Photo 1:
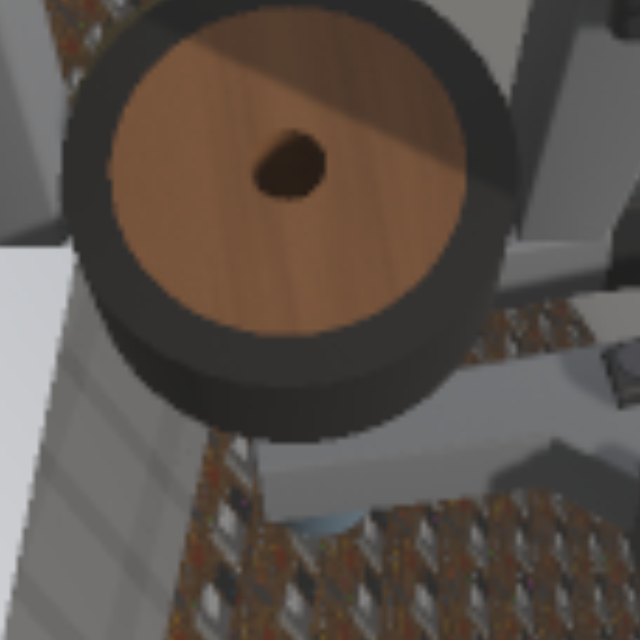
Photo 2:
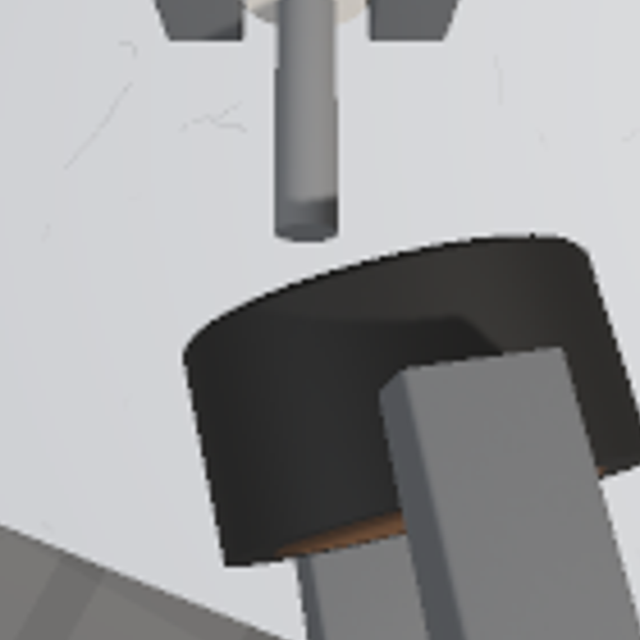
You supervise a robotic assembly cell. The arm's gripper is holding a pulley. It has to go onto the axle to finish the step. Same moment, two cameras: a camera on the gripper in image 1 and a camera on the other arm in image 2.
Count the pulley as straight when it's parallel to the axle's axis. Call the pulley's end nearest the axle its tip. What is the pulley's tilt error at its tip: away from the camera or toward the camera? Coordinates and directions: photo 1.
The tip is off by 13.5° away from the camera.

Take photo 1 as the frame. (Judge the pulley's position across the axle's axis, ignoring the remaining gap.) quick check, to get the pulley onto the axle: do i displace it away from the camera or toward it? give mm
away from the camera, 8 mm
